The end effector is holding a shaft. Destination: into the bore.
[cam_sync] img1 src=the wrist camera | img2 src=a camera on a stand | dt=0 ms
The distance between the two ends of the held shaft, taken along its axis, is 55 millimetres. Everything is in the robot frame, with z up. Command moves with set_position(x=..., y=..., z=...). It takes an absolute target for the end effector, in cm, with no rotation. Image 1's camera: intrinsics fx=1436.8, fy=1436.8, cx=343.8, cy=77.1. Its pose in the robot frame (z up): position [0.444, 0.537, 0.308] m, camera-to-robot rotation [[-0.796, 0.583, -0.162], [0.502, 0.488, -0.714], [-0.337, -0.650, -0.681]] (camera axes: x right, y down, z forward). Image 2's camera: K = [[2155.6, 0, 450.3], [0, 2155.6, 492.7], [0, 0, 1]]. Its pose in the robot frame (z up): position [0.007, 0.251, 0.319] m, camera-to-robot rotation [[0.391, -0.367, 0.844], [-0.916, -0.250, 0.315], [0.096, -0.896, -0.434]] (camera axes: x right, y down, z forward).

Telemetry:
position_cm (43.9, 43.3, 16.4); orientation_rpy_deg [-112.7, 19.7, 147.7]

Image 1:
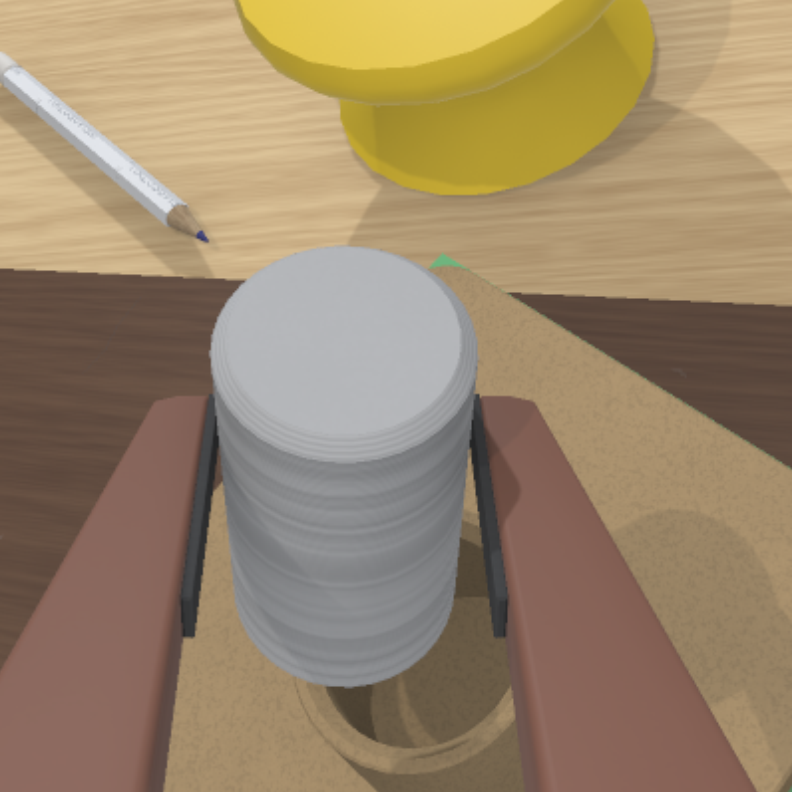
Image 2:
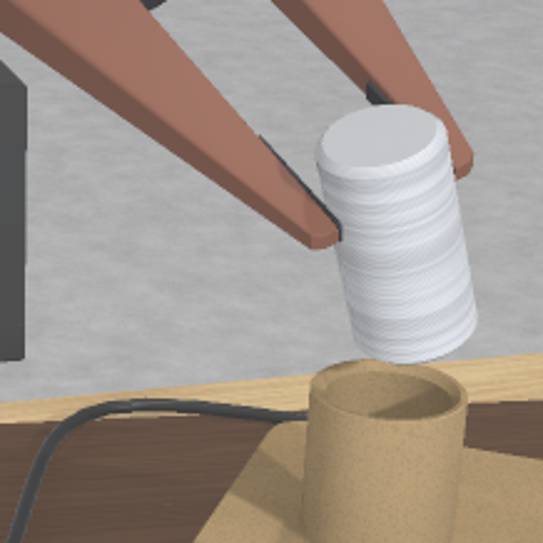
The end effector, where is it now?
(43.9, 43.3, 16.4)
